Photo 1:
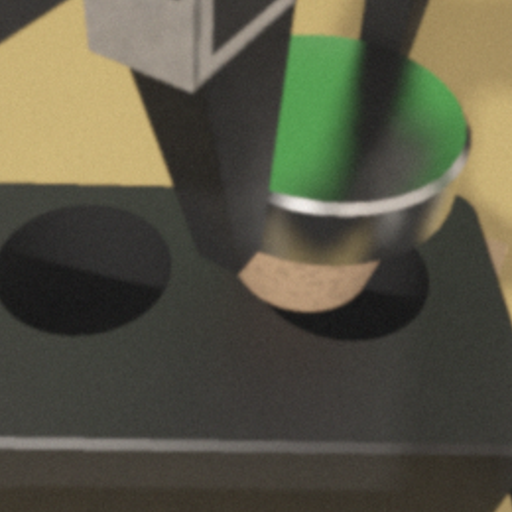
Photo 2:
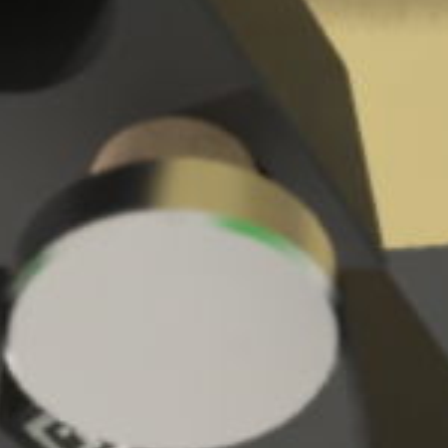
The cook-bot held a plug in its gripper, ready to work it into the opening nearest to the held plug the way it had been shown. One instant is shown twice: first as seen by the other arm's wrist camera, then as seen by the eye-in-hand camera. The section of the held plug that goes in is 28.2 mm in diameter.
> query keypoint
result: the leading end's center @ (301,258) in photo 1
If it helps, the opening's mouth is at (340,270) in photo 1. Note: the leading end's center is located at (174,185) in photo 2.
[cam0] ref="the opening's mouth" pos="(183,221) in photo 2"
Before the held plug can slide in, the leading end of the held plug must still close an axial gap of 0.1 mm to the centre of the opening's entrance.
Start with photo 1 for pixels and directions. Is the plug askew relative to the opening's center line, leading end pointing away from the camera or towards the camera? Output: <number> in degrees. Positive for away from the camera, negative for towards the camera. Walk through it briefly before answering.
If it were straight, the plug would be seen about 44° from end-on
It's seen about 44° from end-on
Its back end leans 44 - 44 = 0°
Final answer: 0
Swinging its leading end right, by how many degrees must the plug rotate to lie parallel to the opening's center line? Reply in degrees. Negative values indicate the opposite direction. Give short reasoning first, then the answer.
Leading end at (301,258)
20 mm back along its center line: (317,165)
If it were straight, that would be at (317,165)
The difference has a component of 0.0 px right
At about 6.9 px/mm, that's 0.0 / 6.9 = 0.0 mm
Its back end leans asin(0.0 / 20) = 0° that way
Final answer: 0
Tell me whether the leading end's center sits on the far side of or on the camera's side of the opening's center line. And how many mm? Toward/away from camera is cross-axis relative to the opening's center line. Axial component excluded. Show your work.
Photo 1: leading end at (301,258), opening at (340,270)
Photo 2: leading end at (174,185), opening at (183,221)
Let g be the gap along the axis, d the offset away from photo 1's camera, and s the offset to the right in photo 1
s ≈ -6.6 mm
In photo 1 it looks 0.6 mm out along the axis: 0.68 g + 0.73 d + 0.03 s = 0.6
In photo 2 it looks -1.2 mm across the axis (right is positive): 0.95 d + 0.31 s = -1.2
Solving: g = 0.2 mm, d = 0.9 mm
Final answer: 0.9 mm to the far side
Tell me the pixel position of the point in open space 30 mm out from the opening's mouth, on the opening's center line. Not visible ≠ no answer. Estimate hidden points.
(374,121)
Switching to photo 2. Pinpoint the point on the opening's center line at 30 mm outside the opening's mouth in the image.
(183,385)
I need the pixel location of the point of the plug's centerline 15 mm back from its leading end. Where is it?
(173,260)
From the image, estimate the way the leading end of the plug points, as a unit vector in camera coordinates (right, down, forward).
[0.00, -0.62, 0.78]
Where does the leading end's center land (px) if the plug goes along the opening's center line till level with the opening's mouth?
(174,184)
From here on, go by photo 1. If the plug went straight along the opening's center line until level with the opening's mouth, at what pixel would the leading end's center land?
(301,259)
